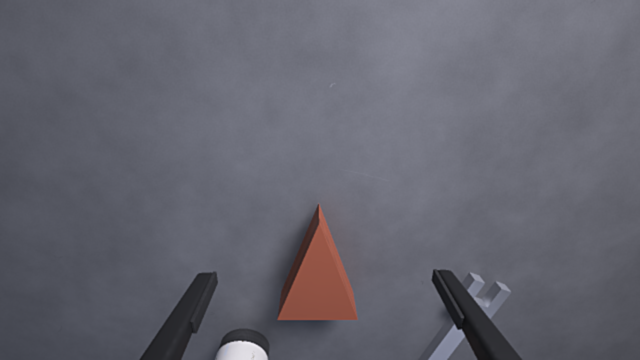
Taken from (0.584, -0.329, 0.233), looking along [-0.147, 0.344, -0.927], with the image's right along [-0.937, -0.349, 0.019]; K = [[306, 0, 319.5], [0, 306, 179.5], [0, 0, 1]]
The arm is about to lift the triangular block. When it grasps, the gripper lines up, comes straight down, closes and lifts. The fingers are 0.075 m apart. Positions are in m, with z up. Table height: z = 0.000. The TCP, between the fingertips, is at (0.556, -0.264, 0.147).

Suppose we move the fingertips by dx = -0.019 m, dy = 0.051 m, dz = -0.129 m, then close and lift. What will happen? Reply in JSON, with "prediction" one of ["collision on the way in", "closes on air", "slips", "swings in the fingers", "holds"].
{"prediction": "holds"}

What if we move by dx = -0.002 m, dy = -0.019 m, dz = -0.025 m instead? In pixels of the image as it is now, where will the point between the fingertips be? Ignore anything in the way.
(343, 200)
